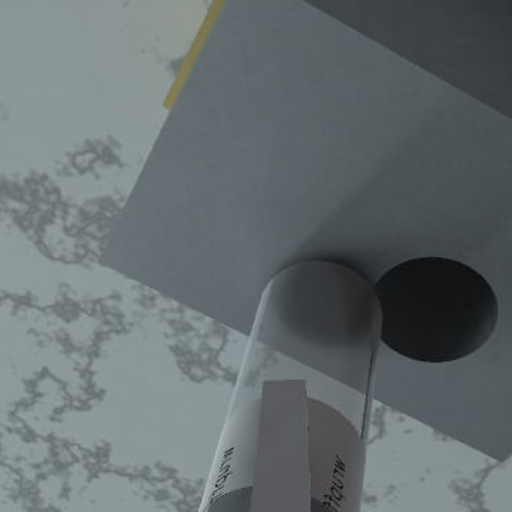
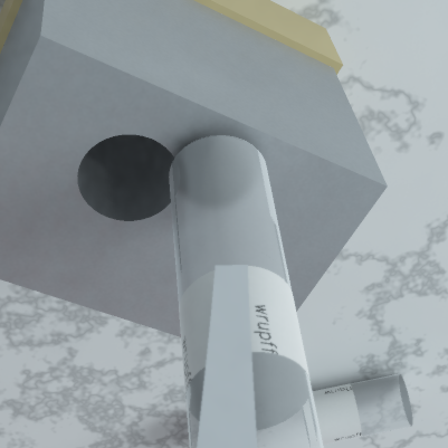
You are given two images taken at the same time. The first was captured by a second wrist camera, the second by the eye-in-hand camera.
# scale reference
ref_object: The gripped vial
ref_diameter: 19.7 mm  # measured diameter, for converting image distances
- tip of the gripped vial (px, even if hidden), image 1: (321, 312)
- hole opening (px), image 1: (432, 311)
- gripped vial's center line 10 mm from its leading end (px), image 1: (314, 346)
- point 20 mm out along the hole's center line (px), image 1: (425, 391)
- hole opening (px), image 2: (129, 179)
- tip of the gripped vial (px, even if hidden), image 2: (217, 172)
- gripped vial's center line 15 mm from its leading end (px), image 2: (224, 221)
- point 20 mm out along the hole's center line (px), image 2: (132, 237)
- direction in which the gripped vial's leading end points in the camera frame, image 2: [-0.11, -0.69, 0.72]
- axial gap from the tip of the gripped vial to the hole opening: 1 mm
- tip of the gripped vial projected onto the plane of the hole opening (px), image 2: (217, 170)
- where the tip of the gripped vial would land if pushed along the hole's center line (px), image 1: (321, 309)
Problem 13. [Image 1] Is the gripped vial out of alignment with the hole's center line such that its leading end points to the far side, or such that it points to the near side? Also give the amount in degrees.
far side, 6°
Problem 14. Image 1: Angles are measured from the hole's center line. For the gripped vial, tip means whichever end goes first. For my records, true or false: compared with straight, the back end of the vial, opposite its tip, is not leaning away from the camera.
True
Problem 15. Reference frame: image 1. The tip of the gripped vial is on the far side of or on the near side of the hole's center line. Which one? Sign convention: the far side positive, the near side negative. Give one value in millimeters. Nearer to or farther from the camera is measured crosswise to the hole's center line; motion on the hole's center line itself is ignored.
3
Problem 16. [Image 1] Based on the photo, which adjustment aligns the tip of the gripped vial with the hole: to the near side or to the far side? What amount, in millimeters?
near side, 3 mm
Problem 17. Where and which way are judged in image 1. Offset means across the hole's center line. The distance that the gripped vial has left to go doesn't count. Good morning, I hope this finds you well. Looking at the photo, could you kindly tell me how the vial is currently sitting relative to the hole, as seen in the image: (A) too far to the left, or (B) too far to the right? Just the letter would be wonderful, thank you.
A
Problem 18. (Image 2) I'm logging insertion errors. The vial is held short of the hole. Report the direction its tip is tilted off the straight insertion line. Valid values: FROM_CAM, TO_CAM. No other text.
TO_CAM
